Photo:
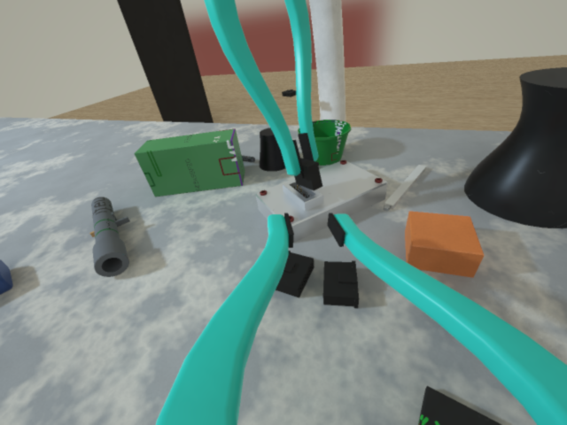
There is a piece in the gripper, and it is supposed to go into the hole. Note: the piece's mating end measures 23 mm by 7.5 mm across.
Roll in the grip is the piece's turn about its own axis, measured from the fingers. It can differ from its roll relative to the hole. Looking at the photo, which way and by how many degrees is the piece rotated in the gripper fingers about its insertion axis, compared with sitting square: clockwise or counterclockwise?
clockwise, 24.8°
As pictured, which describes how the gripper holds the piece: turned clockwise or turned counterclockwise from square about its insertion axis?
It's held turned clockwise from square.
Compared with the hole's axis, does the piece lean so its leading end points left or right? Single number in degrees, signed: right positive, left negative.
9.2
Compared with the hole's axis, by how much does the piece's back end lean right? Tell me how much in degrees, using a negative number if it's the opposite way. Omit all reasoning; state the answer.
-9.2
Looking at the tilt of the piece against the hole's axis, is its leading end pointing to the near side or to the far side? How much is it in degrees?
8.4 deg to the near side
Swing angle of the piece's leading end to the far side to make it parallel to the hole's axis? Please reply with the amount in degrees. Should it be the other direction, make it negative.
8.4
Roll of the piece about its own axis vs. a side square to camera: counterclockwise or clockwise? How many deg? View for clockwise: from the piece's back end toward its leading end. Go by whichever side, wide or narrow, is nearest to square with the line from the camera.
27.9 deg counterclockwise
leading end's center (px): (309, 185)
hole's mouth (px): (301, 189)
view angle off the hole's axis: 58.4 deg
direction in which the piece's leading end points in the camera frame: [0.27, 0.85, 0.45]
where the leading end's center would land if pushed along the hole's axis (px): (309, 189)
